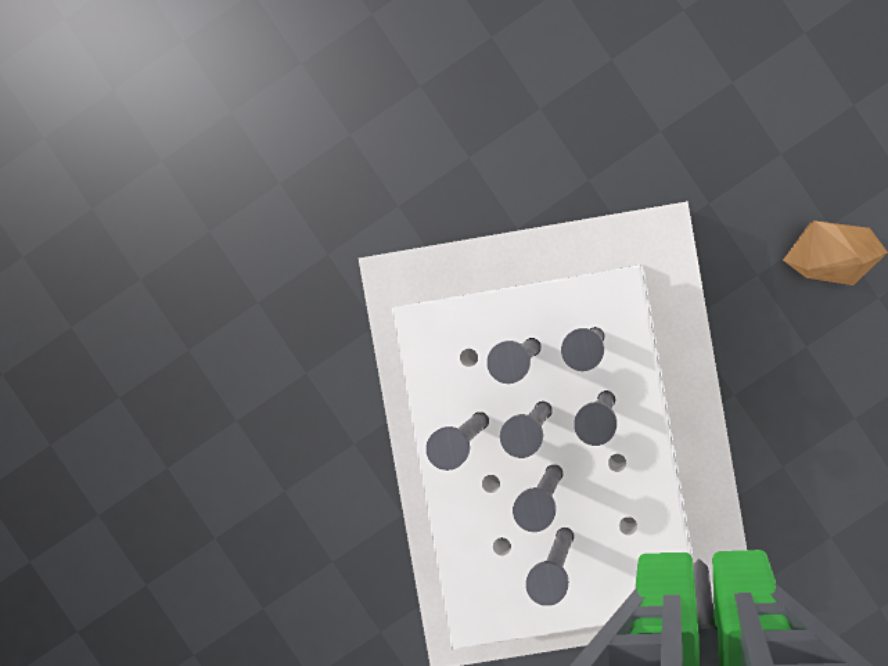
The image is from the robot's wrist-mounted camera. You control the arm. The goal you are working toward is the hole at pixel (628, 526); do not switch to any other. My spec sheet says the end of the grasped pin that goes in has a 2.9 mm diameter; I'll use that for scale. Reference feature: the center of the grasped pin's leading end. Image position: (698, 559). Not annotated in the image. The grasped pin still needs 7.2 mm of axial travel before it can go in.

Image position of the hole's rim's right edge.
(637, 526)
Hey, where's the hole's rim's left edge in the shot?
(618, 525)
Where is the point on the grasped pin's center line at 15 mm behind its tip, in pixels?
(702, 601)
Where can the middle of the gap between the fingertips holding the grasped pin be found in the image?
(704, 623)
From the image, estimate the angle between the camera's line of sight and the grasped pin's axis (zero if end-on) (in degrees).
23
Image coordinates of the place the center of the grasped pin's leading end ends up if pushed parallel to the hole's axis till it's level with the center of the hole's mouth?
(697, 542)
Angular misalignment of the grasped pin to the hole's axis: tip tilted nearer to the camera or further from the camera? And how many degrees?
0°
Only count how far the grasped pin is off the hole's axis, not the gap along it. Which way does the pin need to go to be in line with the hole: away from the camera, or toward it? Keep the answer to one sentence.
It needs to go toward the camera.
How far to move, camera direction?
2.6 mm toward the camera.
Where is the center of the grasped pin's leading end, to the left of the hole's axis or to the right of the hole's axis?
Right
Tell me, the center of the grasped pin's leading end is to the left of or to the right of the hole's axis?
Right
